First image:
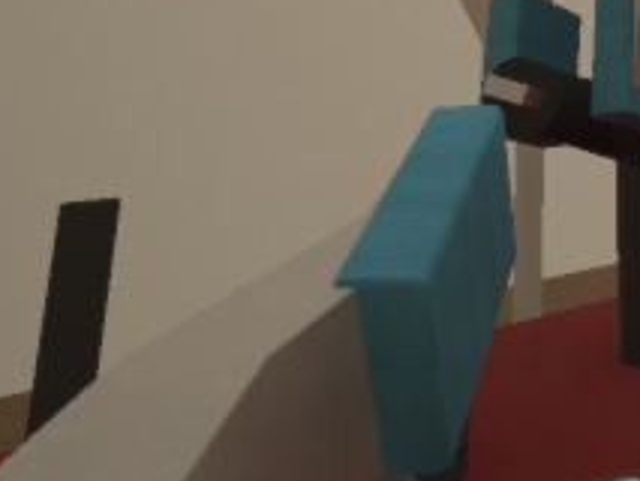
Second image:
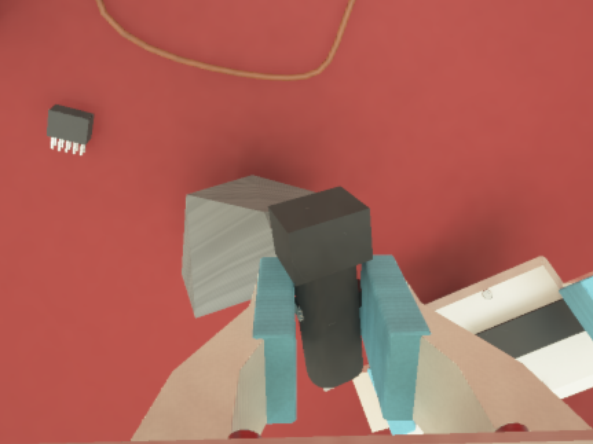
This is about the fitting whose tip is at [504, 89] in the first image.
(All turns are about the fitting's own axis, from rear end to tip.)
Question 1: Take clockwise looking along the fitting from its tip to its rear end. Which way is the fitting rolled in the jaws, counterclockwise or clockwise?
Clockwise
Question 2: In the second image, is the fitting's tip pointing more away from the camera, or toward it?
Away
